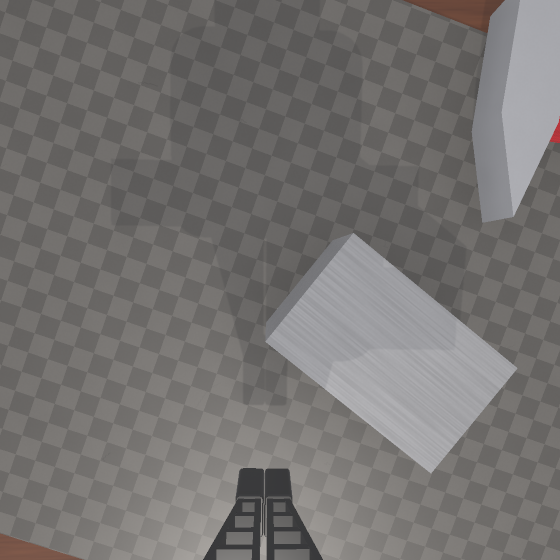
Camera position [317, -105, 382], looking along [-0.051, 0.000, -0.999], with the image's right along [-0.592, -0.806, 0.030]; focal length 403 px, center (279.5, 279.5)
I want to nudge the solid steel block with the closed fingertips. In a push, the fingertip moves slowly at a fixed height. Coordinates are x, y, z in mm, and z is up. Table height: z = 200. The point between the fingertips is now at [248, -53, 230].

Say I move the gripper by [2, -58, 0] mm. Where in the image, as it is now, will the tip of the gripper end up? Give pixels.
[381, 393]

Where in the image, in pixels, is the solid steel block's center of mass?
[375, 342]

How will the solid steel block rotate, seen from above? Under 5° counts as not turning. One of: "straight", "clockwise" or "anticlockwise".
anticlockwise

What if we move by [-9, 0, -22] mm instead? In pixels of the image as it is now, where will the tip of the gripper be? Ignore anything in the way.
[276, 473]
